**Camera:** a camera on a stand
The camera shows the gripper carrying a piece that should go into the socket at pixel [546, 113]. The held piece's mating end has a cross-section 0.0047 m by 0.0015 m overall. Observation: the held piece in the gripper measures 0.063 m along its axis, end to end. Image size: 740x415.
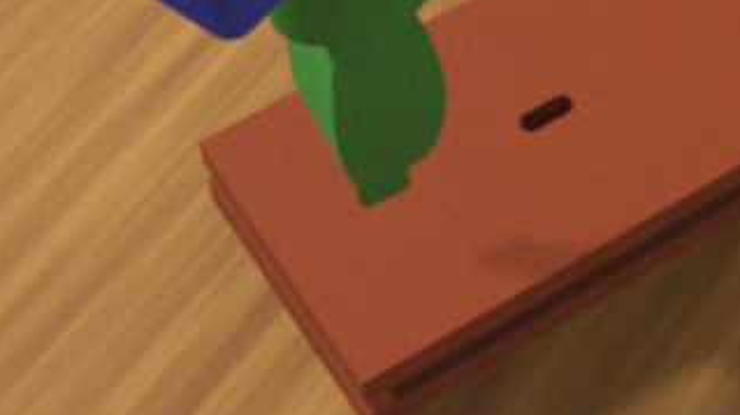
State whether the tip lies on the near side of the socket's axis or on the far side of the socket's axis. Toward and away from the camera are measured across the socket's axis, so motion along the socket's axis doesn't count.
Near side
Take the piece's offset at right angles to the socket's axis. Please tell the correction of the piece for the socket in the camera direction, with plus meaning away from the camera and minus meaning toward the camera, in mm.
+10.5 mm
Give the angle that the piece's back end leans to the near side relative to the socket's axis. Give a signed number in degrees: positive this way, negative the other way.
0
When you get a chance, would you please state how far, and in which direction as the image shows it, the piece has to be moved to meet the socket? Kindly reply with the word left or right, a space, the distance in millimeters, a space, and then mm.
right 14.3 mm
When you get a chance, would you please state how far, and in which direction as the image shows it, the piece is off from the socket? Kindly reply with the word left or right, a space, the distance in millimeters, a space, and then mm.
left 14.3 mm
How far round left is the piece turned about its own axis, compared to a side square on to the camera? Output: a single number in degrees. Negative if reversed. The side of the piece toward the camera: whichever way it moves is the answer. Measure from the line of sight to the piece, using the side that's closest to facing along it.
-20
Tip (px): (384, 192)
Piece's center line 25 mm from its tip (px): (359, 20)
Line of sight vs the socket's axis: 33°
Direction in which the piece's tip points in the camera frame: [-0.05, 0.59, 0.81]
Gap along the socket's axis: 6.7 mm
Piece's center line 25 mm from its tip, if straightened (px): (359, 20)
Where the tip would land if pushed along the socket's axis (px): (390, 233)
